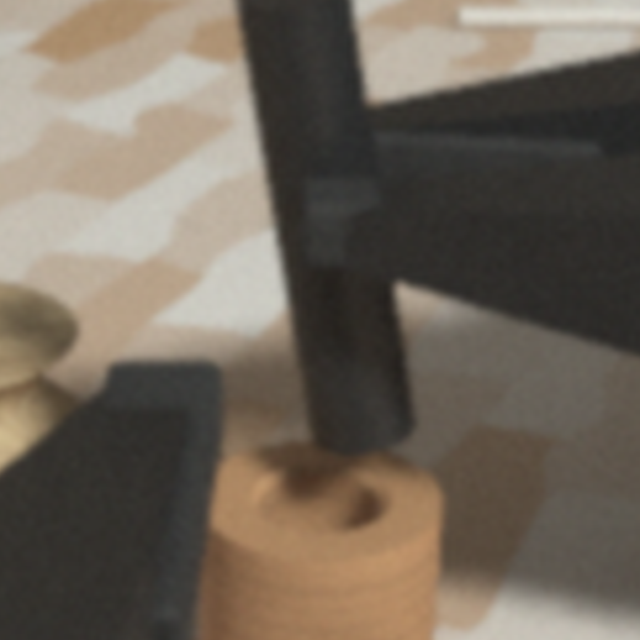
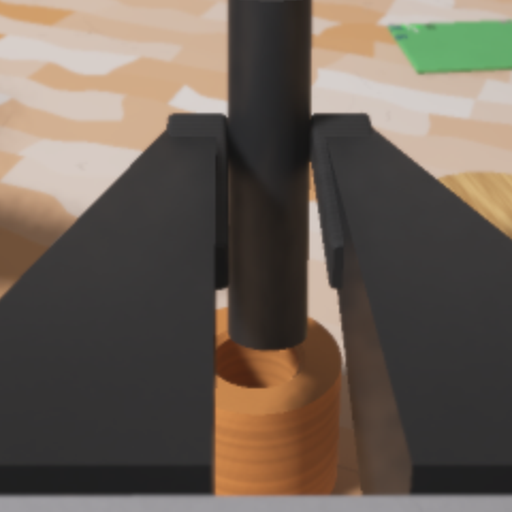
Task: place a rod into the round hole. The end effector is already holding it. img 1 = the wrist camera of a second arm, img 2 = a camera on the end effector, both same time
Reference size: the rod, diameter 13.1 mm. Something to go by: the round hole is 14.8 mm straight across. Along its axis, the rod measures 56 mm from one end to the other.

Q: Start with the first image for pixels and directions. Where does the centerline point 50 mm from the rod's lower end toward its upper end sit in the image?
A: (300, 40)
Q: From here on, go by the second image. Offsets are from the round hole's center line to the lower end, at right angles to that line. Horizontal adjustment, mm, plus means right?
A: -1.9 mm
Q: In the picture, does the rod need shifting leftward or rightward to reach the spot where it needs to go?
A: It needs shifting leftward.
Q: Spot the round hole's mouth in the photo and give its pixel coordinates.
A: (255, 355)
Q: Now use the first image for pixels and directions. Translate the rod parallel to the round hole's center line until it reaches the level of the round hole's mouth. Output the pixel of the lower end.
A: (360, 490)
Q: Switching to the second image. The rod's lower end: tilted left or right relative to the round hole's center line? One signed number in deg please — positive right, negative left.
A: 0
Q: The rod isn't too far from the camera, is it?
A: No, it isn't.
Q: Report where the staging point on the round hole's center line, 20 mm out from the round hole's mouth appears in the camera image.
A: (256, 254)
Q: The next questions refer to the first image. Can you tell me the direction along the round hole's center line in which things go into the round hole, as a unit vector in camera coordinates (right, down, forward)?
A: [-0.04, 0.93, 0.37]
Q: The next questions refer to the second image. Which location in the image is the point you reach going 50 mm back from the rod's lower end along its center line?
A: (269, 31)
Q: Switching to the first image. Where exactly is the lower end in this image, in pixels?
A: (363, 428)
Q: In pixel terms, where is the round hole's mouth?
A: (321, 497)
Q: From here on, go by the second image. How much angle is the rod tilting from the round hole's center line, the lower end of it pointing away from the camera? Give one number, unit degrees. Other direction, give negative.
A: -10
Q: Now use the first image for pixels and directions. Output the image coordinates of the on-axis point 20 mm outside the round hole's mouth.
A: (325, 349)
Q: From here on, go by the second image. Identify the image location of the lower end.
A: (267, 331)
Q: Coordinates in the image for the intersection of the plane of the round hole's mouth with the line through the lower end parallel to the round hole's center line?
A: (266, 374)
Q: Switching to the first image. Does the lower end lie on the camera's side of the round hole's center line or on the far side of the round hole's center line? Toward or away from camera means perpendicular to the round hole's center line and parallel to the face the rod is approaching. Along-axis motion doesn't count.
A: Far side
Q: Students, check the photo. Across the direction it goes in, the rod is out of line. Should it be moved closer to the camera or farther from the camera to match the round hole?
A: Closer
